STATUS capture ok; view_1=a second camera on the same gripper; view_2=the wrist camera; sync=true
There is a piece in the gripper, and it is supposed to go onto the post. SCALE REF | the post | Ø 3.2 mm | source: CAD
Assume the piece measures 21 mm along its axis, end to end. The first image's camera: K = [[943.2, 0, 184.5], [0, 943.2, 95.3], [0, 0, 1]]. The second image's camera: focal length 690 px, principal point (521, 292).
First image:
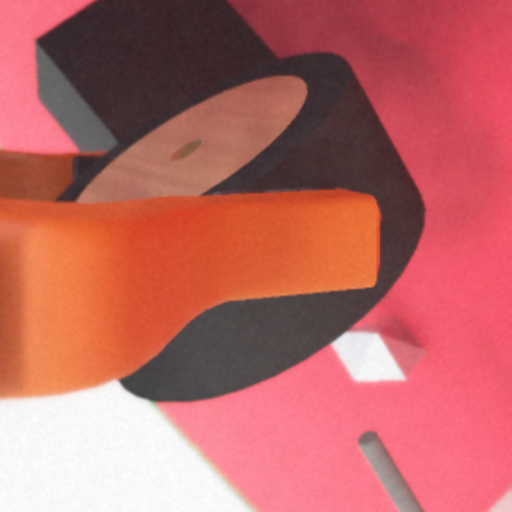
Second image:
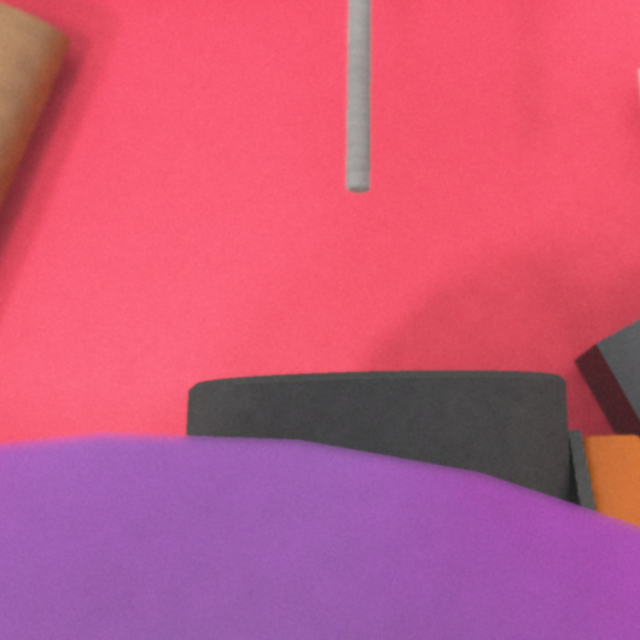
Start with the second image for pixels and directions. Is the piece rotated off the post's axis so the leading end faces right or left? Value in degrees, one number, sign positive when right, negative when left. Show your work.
Leading end at (386, 381)
10 mm back along its center line: (386, 461)
If it were straight, that would be at (386, 461)
The difference has a component of 0.0 px right
At about 8.07 px/mm, that's 0.0 / 8.07 = 0.0 mm
Its back end leans asin(0.0 / 10) = 0° that way
Answer: 0
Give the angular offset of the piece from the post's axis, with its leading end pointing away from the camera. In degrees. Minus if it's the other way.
0
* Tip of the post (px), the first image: (366, 437)
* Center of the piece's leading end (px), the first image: (265, 279)
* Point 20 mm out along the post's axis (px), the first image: (295, 321)
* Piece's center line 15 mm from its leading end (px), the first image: (208, 187)
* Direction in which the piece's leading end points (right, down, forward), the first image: [0.50, 0.83, 0.24]
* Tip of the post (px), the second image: (358, 190)
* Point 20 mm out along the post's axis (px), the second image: (356, 339)
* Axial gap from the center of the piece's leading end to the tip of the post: 25.5 mm
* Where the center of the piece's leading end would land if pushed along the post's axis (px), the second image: (387, 191)
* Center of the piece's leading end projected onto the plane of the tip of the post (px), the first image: (354, 424)
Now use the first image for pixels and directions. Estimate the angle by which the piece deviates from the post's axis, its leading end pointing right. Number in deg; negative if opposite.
0
